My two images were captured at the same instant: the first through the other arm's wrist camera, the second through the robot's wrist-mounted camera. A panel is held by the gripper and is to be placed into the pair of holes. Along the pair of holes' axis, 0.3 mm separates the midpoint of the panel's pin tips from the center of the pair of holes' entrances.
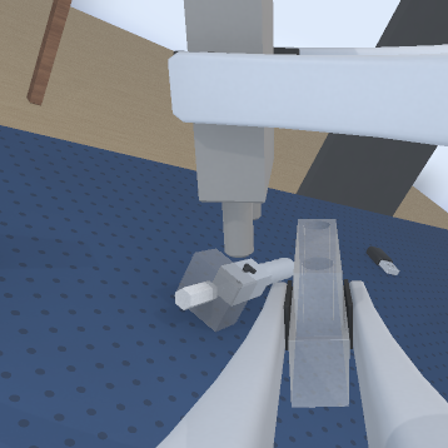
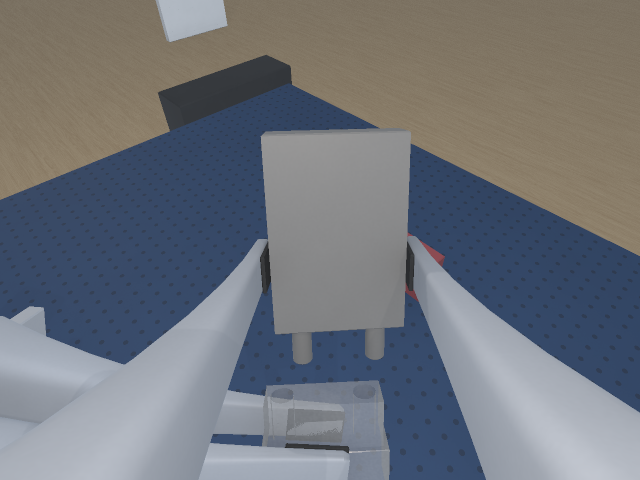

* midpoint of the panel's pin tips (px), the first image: (244, 233)
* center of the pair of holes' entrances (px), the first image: (317, 242)
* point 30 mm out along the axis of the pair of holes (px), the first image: (314, 97)
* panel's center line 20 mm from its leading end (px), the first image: (241, 144)
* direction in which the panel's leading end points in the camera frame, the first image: [-0.04, 0.89, 0.45]
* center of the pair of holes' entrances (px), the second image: (323, 393)
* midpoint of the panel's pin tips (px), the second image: (338, 357)
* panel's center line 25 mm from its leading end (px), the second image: (337, 285)
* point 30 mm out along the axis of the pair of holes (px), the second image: (320, 292)
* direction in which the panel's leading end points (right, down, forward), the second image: [0.02, 0.95, 0.30]
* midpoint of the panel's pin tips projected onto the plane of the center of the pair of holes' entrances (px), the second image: (338, 358)
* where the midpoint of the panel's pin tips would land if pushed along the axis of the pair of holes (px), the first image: (244, 235)

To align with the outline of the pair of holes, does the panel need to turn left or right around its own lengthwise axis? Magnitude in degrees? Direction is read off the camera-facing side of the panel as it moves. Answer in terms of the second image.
left, 1°

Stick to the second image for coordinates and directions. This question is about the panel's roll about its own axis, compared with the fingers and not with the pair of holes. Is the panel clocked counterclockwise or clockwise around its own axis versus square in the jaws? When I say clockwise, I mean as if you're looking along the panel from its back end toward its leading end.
counterclockwise

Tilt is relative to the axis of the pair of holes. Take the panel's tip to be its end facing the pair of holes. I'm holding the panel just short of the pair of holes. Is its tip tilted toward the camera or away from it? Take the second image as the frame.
Away from the camera.

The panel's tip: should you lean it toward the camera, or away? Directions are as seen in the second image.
toward

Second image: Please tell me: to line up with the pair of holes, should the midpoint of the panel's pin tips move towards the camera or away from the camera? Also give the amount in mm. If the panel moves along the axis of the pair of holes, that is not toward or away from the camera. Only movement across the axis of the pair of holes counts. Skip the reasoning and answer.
towards, 16.7 mm

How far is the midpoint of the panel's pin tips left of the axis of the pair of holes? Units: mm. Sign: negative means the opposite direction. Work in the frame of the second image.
-4.8

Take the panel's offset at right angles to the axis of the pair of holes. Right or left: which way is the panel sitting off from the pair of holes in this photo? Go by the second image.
right
